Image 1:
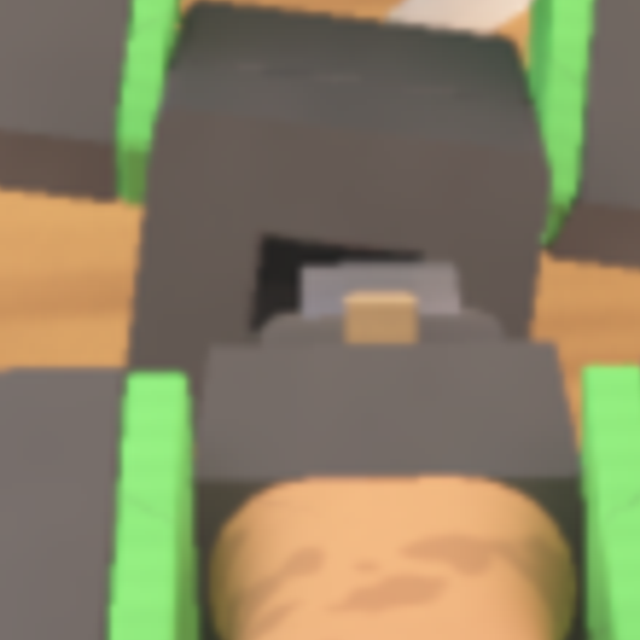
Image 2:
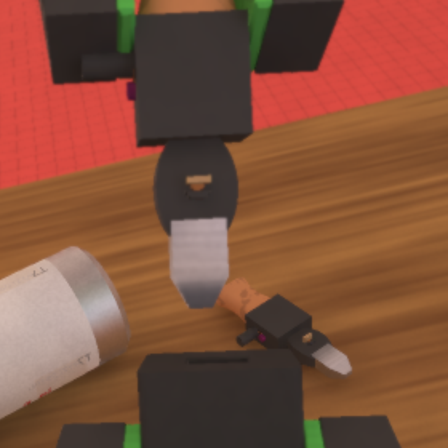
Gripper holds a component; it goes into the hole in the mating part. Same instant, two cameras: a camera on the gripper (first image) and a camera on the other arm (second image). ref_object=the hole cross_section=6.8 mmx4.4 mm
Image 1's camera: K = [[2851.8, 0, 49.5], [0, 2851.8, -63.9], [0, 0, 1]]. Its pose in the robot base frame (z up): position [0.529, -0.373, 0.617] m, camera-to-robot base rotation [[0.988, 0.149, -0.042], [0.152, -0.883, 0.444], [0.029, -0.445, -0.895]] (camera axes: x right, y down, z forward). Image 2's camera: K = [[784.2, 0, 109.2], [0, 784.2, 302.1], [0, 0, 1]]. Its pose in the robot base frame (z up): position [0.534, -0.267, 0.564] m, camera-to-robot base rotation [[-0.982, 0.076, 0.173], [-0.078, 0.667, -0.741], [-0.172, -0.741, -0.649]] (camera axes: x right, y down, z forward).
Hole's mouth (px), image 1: [333, 295]
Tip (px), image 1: [379, 282]
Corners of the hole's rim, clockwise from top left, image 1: [261, 236], [417, 256], [405, 353], [249, 333]
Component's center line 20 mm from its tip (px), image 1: [385, 458]
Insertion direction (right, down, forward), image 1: [0.10, -0.18, 0.98]
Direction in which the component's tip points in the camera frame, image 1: [0.10, -0.18, 0.98]
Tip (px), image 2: [200, 307]
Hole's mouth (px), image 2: [217, 359]
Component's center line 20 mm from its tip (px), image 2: [191, 125]
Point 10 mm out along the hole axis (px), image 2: [213, 272]
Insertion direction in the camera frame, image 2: [0.06, 1.00, 0.07]
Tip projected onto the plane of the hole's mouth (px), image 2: [203, 364]
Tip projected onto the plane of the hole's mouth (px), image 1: [377, 239]
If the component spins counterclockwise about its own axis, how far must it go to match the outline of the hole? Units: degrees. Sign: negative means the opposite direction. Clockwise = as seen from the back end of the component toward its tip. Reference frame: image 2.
-9
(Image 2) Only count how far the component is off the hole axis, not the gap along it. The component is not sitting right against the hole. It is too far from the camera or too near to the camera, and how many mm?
Too near to the camera, by 2.7 mm.
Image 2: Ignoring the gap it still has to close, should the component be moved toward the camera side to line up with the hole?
No
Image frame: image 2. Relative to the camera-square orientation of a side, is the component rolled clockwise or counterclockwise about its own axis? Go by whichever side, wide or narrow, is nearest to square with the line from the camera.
Counterclockwise
